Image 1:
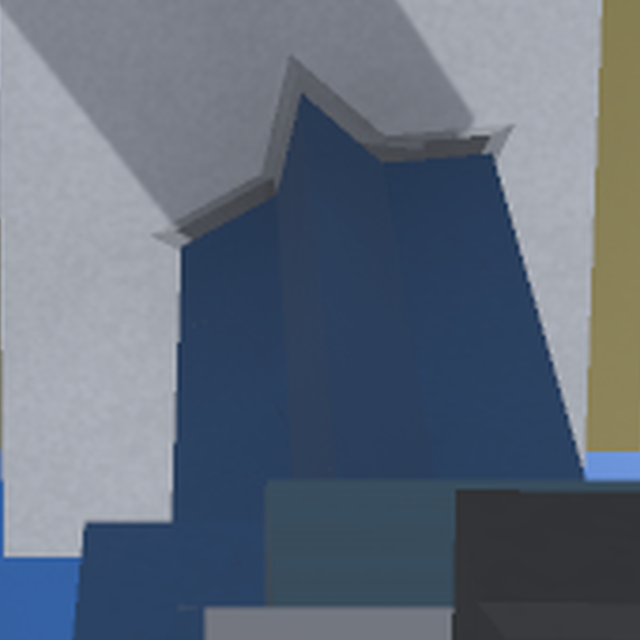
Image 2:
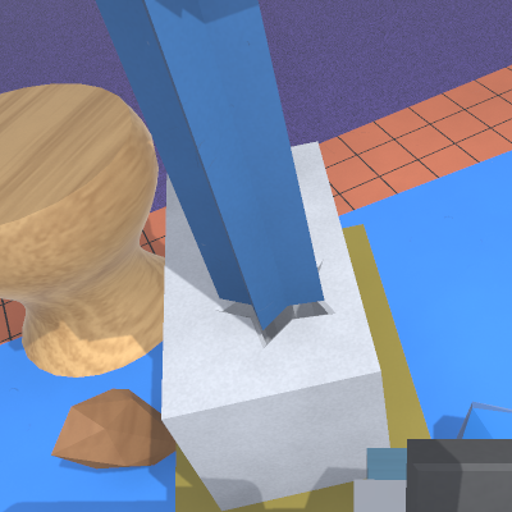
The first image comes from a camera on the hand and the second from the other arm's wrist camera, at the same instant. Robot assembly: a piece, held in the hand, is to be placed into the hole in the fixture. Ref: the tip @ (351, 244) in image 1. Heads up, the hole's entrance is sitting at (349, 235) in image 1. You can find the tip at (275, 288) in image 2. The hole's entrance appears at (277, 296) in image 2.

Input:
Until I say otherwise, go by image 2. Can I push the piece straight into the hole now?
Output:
Yes. It's lined up and straight, so slide it straight in.

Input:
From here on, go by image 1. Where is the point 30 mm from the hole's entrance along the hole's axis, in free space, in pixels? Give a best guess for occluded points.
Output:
(373, 395)

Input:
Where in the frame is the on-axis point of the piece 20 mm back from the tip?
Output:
(364, 347)

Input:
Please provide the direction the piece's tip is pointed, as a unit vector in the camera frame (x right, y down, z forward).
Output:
[0.01, -0.23, 0.97]

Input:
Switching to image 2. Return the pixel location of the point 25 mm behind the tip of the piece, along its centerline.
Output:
(249, 204)

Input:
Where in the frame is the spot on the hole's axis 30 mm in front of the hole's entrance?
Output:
(247, 194)

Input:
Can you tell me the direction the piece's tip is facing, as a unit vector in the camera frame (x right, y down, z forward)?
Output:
[0.11, 0.65, 0.75]

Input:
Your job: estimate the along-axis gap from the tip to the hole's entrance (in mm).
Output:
2.4 mm

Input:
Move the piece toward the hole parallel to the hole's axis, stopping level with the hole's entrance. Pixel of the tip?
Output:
(277, 295)

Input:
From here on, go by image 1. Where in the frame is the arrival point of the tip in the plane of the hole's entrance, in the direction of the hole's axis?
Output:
(349, 233)
